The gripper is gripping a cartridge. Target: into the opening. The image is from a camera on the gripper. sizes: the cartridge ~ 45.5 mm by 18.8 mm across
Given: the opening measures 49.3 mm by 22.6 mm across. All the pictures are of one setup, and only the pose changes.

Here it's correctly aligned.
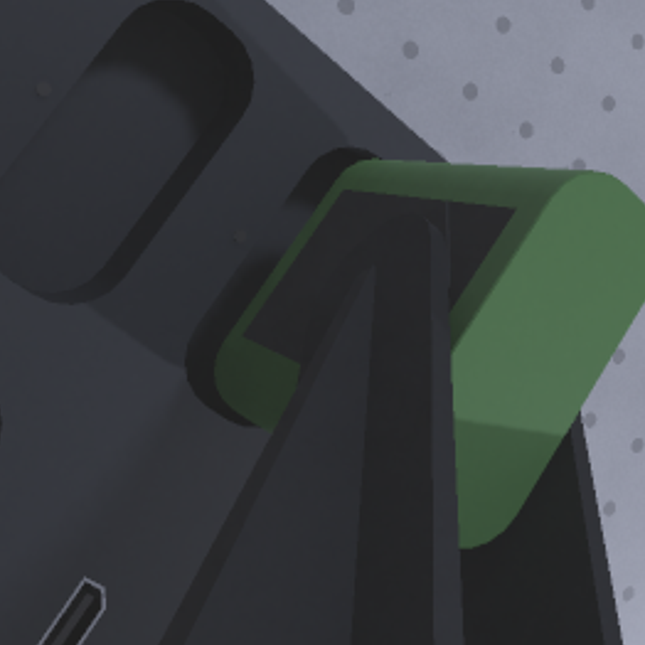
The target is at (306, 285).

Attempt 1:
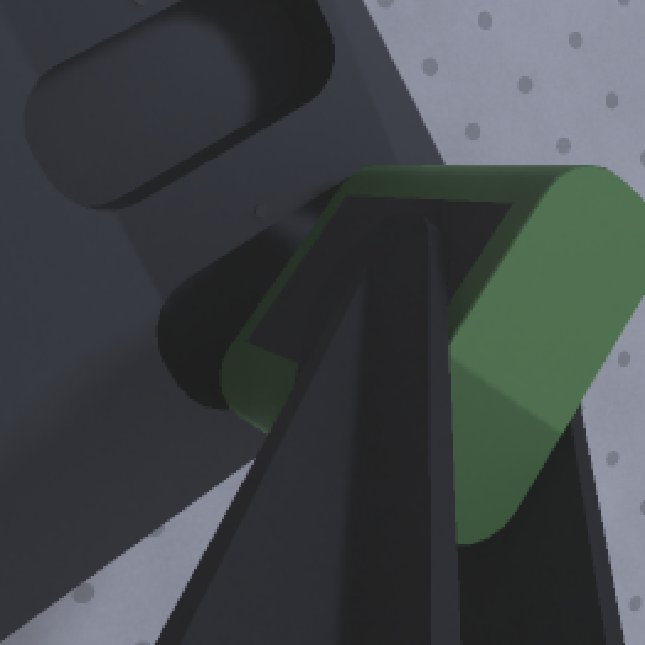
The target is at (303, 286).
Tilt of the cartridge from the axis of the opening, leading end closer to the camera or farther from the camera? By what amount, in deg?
1° farther
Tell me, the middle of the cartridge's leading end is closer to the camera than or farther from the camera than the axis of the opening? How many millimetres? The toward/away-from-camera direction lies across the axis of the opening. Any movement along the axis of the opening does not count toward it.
2.9 mm farther
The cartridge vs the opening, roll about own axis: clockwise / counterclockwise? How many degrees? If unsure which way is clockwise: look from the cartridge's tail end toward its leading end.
23° counterclockwise
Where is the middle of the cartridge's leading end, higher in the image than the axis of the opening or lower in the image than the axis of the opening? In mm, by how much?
0.6 mm lower
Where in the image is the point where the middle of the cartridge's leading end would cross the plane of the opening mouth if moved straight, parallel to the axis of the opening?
(318, 294)
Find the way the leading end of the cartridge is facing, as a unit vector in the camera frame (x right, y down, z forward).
[-0.49, -0.06, 0.87]

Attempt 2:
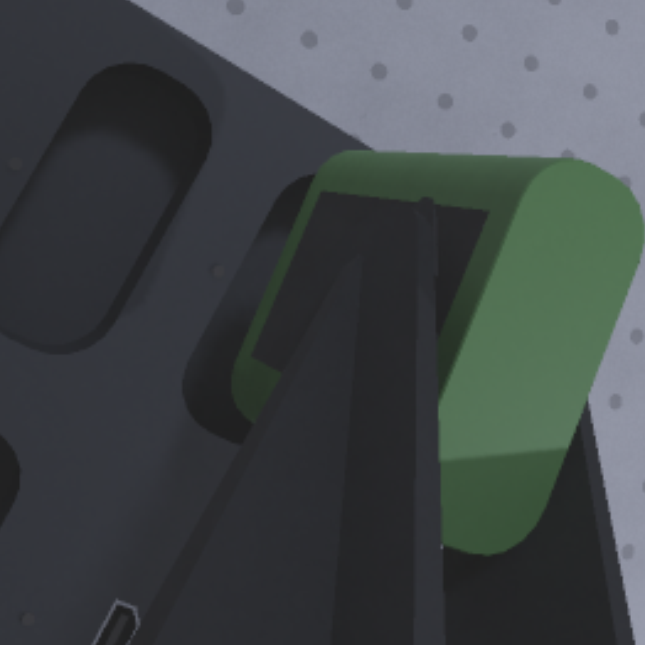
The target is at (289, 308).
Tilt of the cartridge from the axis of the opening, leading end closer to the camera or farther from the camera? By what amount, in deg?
7° closer
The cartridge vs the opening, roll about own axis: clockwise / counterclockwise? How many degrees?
5° counterclockwise
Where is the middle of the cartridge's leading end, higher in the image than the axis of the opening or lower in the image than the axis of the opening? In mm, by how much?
4.4 mm higher
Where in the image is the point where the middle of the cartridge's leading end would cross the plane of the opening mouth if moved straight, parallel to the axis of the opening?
(291, 283)
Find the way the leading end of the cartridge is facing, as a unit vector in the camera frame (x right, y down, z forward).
[-0.51, -0.09, 0.86]

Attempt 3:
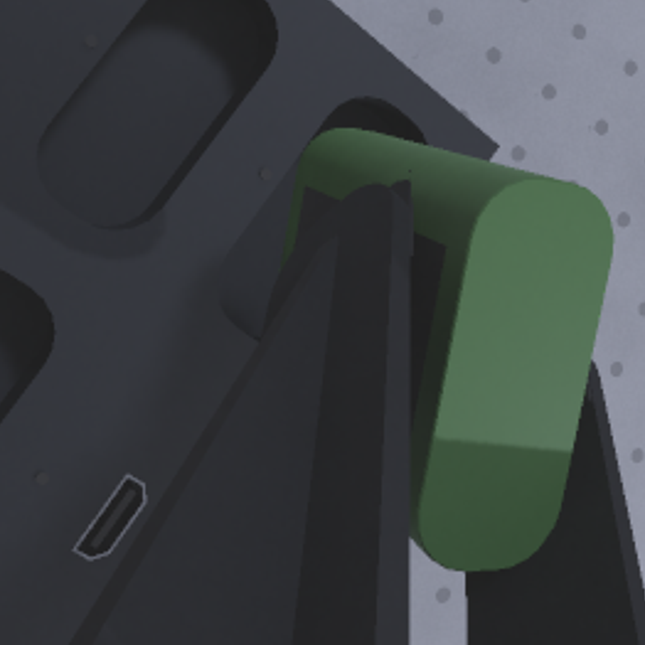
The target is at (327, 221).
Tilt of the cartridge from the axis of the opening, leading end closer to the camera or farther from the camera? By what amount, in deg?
4° closer
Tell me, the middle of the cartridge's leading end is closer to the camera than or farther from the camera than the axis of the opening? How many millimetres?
4.7 mm closer
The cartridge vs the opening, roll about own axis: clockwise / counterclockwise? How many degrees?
29° counterclockwise
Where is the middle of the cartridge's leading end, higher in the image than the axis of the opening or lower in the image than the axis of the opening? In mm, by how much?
8.0 mm lower
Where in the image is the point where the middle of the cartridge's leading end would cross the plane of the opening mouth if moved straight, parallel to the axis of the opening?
(292, 259)
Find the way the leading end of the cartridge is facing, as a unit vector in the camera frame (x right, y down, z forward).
[-0.45, -0.19, 0.87]

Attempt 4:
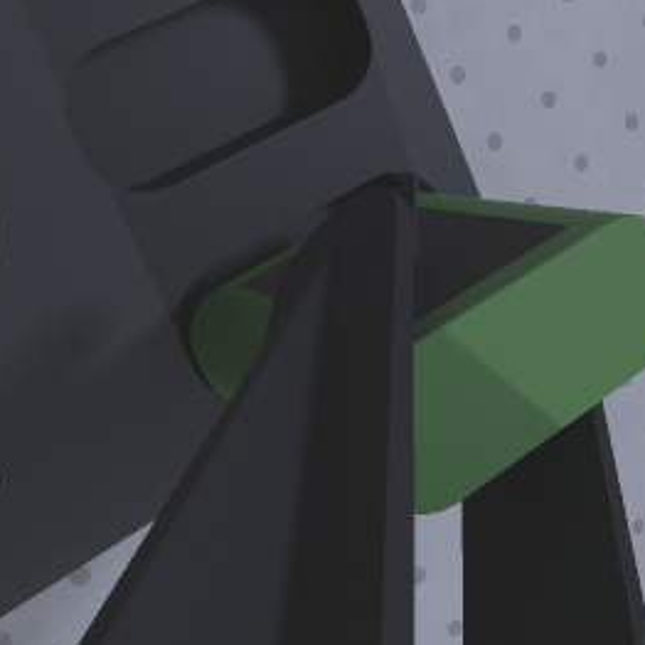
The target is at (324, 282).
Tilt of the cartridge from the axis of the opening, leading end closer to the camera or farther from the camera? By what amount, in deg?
0°
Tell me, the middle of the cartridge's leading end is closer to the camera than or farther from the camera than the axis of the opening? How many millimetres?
1.0 mm closer
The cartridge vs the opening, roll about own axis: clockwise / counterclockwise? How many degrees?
0°
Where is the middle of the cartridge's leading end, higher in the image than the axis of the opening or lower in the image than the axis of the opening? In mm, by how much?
1.5 mm lower
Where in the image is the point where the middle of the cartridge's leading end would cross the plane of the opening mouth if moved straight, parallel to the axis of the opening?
(316, 289)
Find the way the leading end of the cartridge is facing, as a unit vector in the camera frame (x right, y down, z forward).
[-0.51, -0.09, 0.86]

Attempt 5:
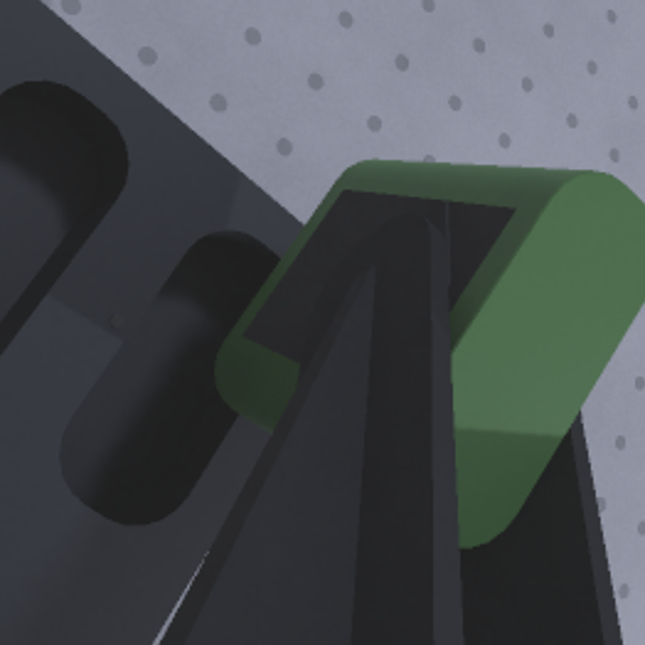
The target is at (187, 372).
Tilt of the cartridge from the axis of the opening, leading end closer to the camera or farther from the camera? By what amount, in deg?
7° farther
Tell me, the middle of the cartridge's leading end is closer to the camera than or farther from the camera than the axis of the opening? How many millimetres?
16.6 mm farther
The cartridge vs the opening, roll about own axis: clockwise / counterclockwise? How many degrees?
2° counterclockwise
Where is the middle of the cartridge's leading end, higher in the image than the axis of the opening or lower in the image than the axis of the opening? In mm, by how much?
12.0 mm higher
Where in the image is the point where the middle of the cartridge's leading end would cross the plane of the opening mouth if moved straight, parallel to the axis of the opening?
(281, 295)
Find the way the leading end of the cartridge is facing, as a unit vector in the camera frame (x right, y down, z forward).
[-0.51, -0.09, 0.86]

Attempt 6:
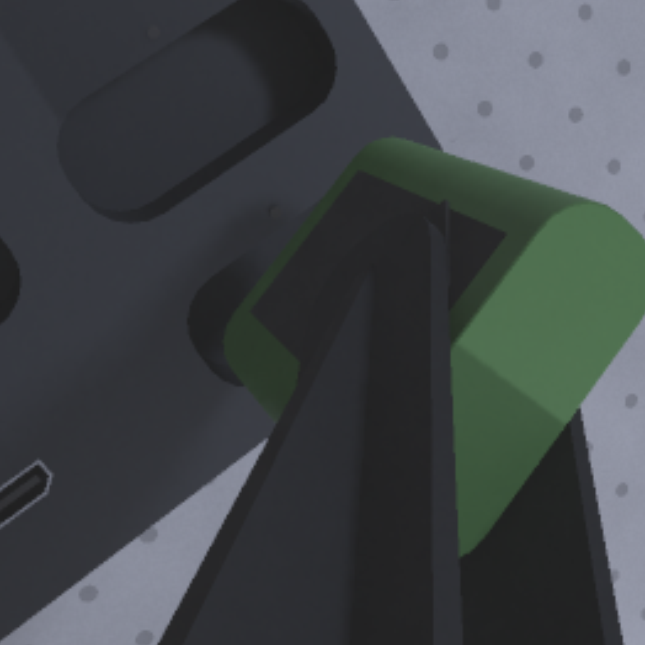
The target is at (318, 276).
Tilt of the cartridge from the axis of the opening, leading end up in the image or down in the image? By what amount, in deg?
3° up
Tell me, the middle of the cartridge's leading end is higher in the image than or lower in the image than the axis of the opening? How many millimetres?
6.2 mm higher
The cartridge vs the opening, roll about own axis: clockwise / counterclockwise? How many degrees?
18° counterclockwise
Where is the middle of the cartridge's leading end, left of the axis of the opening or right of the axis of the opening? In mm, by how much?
3.2 mm left
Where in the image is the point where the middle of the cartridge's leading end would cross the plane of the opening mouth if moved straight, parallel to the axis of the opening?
(299, 243)
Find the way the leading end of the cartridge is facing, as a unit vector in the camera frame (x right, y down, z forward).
[-0.43, -0.21, 0.88]

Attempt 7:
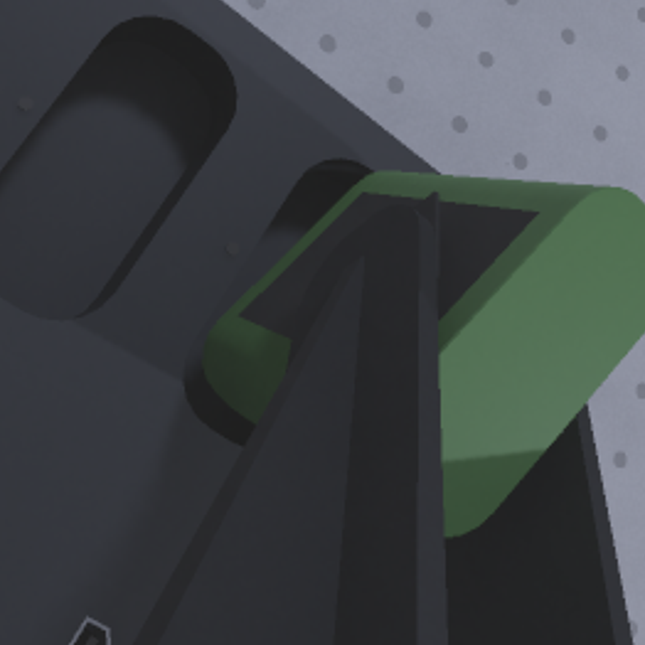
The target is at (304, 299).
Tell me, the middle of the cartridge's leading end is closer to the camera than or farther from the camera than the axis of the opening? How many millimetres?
2.4 mm farther
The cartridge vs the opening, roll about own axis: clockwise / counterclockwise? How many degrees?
11° clockwise
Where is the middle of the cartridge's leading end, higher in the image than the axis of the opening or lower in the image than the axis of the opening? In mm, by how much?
0.5 mm higher
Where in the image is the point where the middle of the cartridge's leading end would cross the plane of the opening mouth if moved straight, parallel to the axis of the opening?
(318, 294)
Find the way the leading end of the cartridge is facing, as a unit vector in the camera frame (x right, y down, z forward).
[-0.51, -0.09, 0.86]
